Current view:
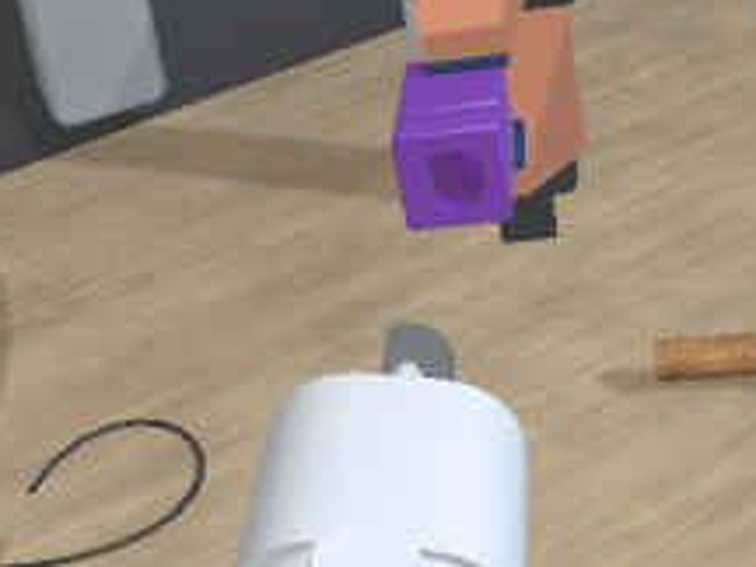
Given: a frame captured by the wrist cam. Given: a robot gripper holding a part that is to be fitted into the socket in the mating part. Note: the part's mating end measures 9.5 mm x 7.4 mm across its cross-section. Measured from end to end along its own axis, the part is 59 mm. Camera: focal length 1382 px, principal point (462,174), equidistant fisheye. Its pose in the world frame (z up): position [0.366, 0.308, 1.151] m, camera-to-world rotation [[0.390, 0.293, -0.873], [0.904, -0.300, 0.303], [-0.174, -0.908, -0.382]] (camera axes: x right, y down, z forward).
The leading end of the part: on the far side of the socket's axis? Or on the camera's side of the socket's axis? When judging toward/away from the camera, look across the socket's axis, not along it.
camera's side
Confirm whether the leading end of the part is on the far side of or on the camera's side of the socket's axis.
camera's side
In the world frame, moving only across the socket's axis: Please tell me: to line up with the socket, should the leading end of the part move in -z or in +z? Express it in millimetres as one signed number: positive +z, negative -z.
-8
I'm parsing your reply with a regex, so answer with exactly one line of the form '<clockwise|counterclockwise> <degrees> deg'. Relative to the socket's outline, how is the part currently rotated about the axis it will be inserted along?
clockwise 12 deg
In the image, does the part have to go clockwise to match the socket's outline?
No.
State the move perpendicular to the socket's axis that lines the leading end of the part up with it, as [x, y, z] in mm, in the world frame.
[-0.5, 0.5, -7.8]
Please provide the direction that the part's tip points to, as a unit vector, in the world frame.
[-0.89, 0.45, 0.09]
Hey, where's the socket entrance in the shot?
(452,180)
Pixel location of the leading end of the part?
(411,357)
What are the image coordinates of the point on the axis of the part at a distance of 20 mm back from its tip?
(396,477)
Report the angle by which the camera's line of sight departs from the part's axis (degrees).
36
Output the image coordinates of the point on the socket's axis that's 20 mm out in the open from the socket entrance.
(444,252)
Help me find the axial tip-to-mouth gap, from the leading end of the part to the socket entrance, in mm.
54
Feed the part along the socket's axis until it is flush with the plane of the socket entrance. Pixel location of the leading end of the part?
(440,132)
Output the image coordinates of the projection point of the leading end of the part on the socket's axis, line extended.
(427,413)
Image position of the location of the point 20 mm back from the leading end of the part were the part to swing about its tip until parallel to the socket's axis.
(396,477)
